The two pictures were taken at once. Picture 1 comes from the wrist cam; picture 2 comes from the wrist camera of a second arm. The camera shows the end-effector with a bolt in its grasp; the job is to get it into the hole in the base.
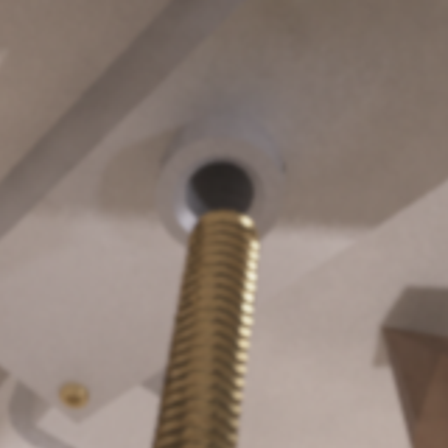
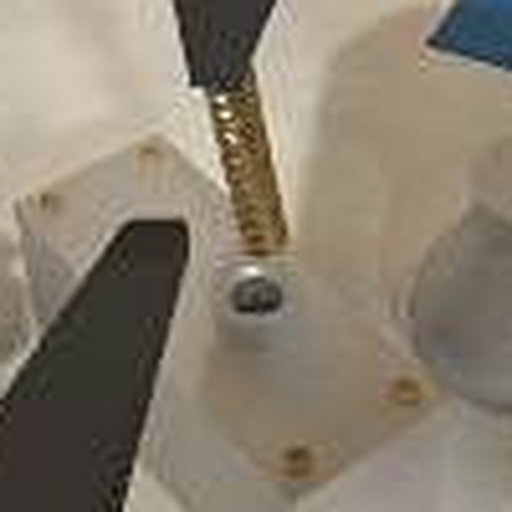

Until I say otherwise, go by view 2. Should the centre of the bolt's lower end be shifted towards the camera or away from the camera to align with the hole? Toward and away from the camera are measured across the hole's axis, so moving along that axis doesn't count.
away
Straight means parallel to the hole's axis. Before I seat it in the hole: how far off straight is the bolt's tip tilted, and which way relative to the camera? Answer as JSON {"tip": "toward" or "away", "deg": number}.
{"tip": "toward", "deg": 4}
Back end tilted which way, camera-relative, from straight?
Away from the camera.
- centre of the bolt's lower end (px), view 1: (224, 237)
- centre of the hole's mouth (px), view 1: (218, 199)
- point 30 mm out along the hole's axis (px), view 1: (203, 354)
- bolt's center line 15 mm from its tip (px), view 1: (210, 336)
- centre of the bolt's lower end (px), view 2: (265, 245)
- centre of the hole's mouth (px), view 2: (256, 290)
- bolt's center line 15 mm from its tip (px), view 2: (249, 171)
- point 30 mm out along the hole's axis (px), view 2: (253, 152)
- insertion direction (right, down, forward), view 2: [-0.09, 0.75, 0.65]
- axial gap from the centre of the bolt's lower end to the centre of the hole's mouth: 12 mm
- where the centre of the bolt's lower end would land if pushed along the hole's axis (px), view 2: (266, 295)
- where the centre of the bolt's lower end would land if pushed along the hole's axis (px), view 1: (228, 186)
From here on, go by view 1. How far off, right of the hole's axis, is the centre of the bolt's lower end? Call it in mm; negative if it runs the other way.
+1
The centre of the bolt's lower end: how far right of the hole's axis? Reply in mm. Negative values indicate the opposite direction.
+1
